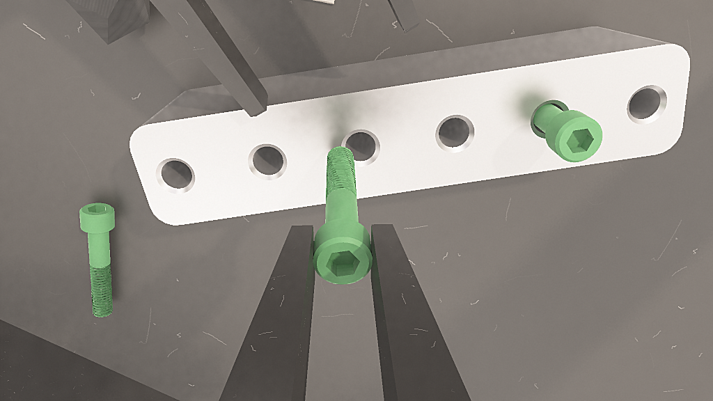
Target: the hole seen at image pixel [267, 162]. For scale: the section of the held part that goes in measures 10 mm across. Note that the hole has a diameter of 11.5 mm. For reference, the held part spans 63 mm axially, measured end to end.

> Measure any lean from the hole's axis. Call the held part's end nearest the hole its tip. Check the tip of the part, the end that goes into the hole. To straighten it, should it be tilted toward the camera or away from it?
Away from it

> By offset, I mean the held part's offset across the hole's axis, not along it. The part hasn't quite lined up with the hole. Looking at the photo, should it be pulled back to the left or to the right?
It should be pulled back to the left.

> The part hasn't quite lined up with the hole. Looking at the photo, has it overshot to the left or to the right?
It has overshot to the right.

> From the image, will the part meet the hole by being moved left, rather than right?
Yes

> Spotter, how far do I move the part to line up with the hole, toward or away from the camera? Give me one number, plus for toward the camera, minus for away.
-9.3 mm

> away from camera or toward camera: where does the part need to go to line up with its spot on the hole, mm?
away from camera, 9.3 mm

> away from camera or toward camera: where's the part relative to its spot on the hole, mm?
toward camera, 9.3 mm

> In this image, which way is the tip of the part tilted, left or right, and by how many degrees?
Left, 2 degrees

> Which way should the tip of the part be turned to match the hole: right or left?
Right

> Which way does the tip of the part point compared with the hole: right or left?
Left
